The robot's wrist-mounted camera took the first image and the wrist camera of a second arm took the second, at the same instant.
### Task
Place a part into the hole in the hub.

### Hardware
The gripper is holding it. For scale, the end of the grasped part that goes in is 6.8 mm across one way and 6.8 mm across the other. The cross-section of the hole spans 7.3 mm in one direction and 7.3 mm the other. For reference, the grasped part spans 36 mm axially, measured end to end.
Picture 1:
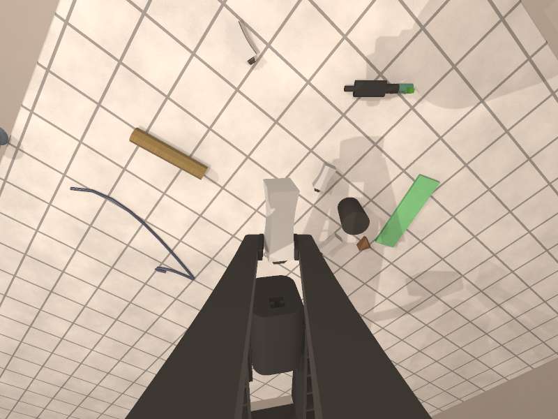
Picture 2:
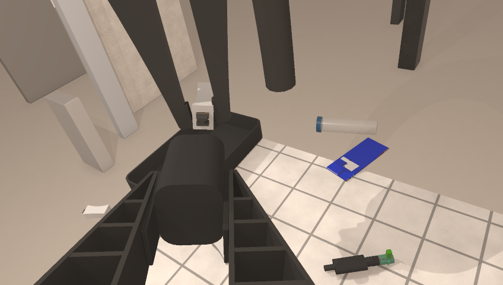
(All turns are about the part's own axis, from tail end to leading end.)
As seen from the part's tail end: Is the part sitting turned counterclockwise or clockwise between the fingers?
Counterclockwise
